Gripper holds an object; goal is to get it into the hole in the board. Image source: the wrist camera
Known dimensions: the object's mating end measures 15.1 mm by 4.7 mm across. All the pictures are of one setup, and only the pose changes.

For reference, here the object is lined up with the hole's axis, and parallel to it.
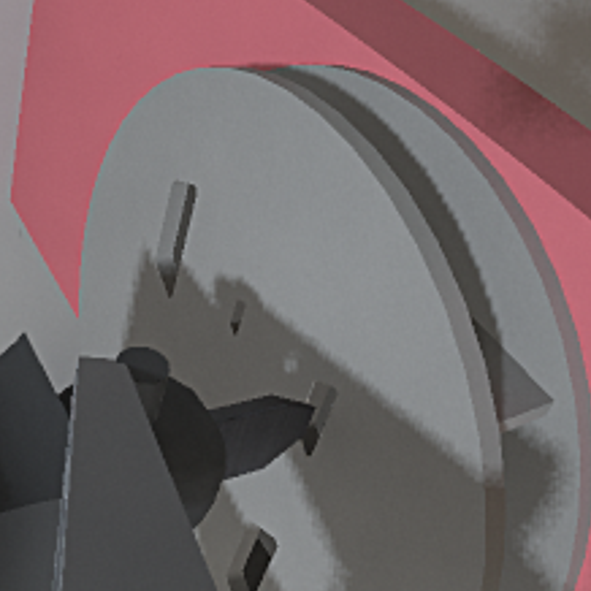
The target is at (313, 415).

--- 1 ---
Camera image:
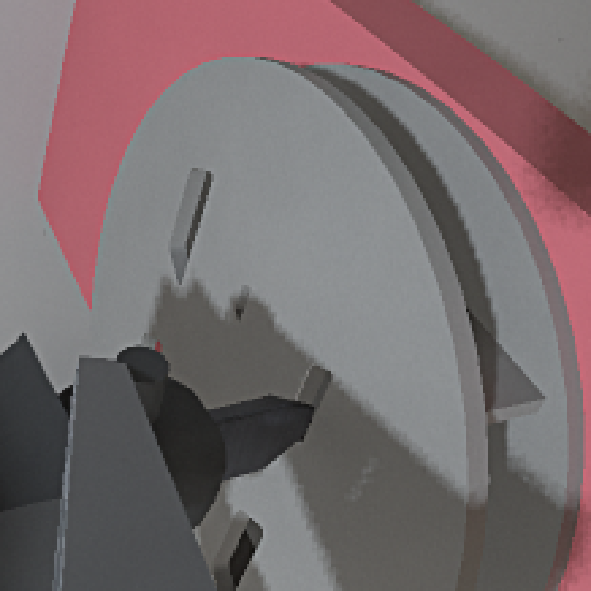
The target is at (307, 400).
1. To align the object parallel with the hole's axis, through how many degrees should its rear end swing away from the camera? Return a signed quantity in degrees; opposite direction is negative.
1

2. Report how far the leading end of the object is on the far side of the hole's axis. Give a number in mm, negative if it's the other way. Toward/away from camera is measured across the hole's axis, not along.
-0.9

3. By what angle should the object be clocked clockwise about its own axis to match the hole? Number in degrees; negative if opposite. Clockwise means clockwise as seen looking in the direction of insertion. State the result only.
0

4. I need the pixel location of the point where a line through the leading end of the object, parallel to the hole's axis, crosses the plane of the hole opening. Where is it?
(313, 416)

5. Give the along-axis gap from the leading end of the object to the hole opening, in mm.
1.4

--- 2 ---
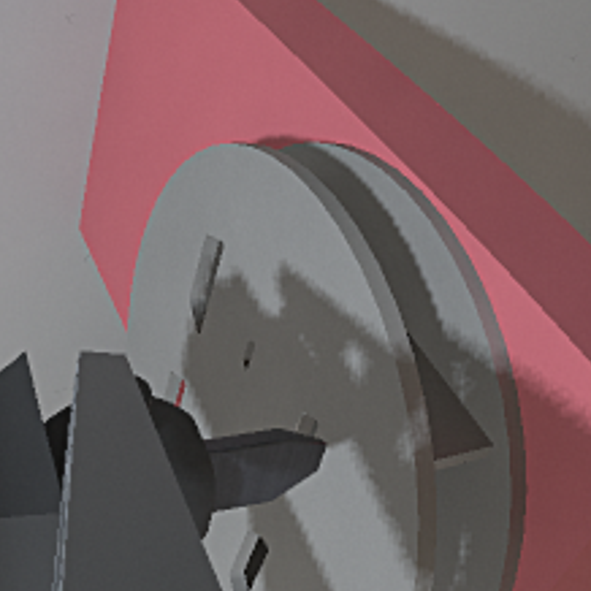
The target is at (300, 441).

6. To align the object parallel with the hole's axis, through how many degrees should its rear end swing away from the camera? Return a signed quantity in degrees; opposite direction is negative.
-6

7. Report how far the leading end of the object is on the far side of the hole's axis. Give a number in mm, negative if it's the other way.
-31.4

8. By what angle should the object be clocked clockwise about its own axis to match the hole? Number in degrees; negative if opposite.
0

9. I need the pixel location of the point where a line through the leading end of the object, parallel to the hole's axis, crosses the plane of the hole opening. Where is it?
(394, 438)

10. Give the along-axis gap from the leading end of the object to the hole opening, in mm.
14.5

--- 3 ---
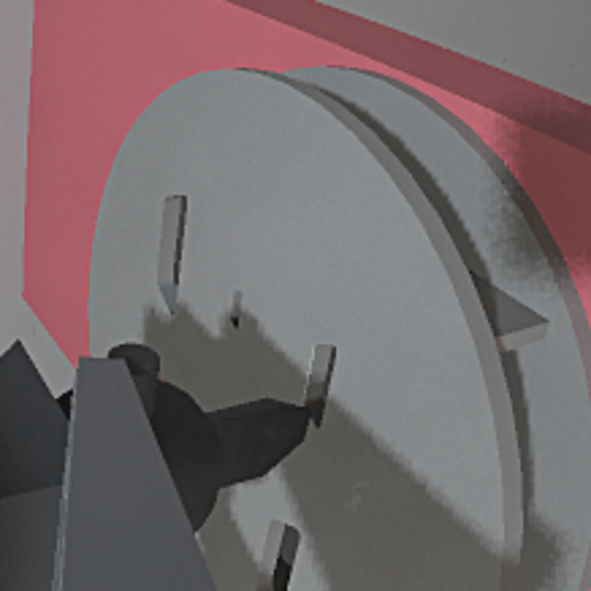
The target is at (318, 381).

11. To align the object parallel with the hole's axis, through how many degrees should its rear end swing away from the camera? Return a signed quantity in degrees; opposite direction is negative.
0

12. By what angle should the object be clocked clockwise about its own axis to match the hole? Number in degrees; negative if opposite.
-4

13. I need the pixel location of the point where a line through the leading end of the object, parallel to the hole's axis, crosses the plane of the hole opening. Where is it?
(321, 417)

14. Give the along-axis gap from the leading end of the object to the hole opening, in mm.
3.3

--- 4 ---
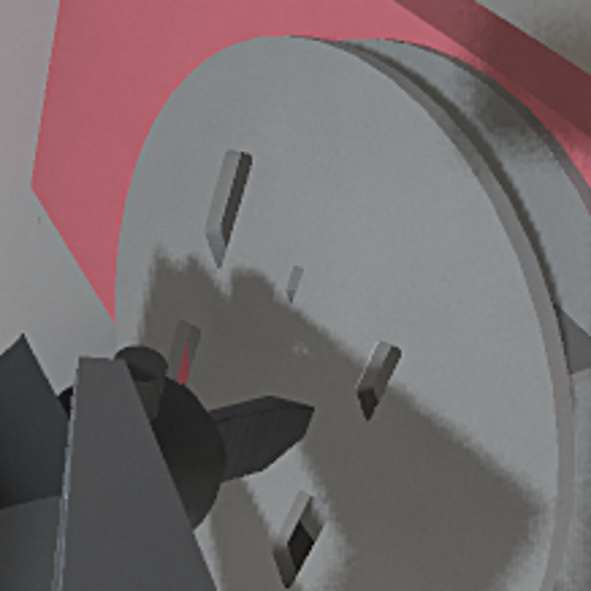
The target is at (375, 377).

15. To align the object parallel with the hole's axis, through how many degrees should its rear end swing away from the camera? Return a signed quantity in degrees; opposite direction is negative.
-1

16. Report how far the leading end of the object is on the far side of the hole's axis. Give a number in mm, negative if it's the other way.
5.6

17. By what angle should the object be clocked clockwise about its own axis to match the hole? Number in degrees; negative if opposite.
2

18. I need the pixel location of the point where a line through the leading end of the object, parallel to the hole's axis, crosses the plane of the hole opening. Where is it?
(360, 404)

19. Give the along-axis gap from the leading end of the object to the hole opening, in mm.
11.4

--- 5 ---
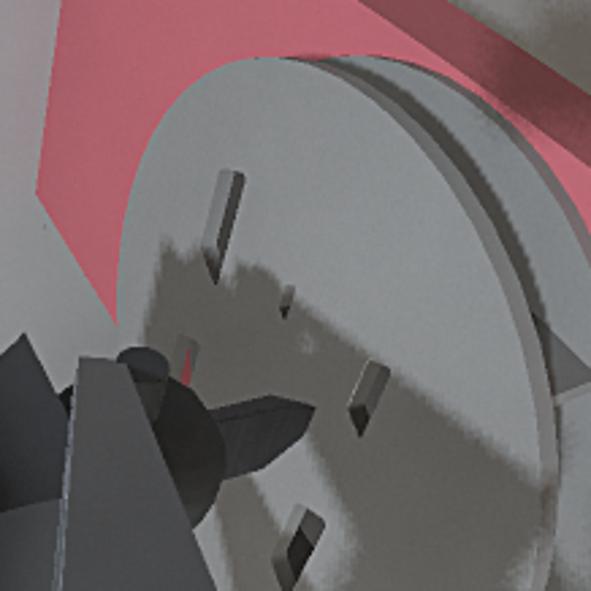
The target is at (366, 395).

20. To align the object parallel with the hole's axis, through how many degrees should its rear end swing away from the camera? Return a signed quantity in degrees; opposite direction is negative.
0

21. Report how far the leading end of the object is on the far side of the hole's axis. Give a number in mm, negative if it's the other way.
1.6

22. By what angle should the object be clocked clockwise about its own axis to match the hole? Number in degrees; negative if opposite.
0

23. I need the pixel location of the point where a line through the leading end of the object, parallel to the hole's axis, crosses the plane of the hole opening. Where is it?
(361, 402)

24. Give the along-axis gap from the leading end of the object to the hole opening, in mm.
11.5

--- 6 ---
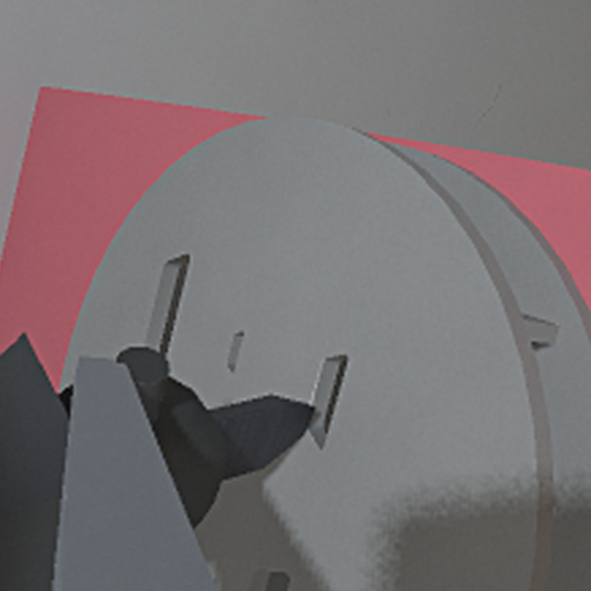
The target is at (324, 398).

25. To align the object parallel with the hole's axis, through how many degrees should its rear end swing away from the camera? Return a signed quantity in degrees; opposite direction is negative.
-7

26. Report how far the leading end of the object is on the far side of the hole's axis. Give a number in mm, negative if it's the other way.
2.7

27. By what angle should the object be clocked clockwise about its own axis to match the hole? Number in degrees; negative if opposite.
-24

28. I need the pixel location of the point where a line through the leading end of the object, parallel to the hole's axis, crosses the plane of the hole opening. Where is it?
(311, 417)

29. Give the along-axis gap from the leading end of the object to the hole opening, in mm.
1.1

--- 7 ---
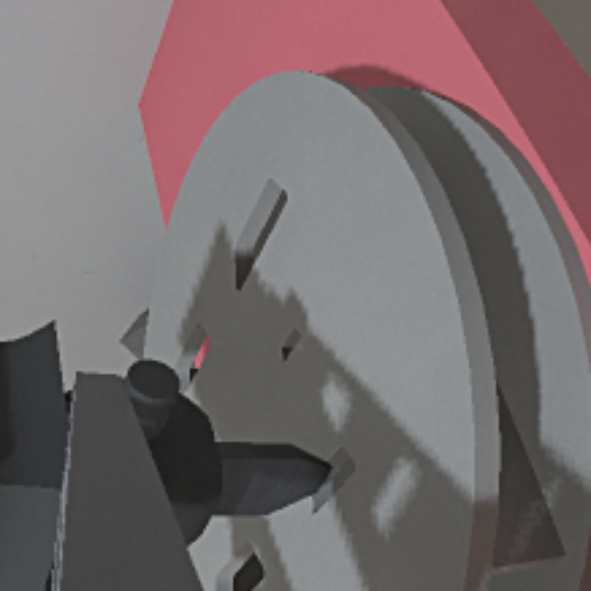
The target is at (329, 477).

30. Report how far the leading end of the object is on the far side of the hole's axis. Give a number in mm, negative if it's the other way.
1.5

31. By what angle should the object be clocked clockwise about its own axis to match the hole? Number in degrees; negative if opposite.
9

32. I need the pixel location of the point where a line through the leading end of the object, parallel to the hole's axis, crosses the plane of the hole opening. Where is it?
(324, 475)

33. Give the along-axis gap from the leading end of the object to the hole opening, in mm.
0.2
